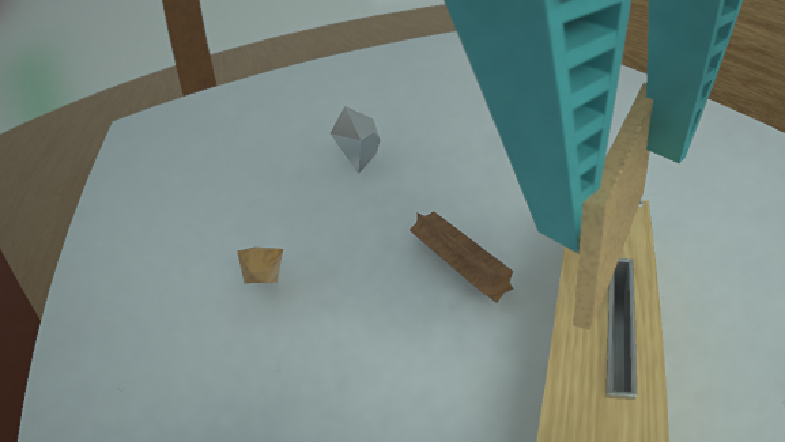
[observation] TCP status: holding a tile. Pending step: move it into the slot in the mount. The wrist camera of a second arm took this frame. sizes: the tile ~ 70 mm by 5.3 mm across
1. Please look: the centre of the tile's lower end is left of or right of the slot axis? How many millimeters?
Left, 6 mm
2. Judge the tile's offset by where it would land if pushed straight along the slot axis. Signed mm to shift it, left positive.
-6 mm
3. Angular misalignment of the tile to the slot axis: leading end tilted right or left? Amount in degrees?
Left, 1.2°
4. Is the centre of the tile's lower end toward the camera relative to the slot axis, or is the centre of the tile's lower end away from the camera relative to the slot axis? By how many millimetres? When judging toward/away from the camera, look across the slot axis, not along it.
Toward, 4 mm
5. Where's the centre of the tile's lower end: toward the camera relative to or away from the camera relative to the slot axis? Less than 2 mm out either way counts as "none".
Toward
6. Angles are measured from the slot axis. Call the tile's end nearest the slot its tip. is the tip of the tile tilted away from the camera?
yes
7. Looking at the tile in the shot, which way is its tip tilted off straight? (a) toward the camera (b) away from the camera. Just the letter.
b
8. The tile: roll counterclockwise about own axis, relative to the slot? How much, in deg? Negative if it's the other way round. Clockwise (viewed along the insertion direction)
-14.1
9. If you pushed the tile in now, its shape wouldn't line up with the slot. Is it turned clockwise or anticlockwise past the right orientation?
It's turned clockwise past it.
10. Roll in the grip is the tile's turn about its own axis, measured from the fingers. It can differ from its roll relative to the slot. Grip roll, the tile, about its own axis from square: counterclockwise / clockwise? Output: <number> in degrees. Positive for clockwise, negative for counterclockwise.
-18.8
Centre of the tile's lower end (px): (613, 250)
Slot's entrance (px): (622, 316)
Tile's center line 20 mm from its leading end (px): (620, 202)
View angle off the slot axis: 48.1°
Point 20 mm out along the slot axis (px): (628, 274)
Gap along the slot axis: 32 mm
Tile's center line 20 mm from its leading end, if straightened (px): (619, 197)
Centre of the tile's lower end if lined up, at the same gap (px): (632, 245)
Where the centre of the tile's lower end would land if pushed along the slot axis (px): (605, 322)
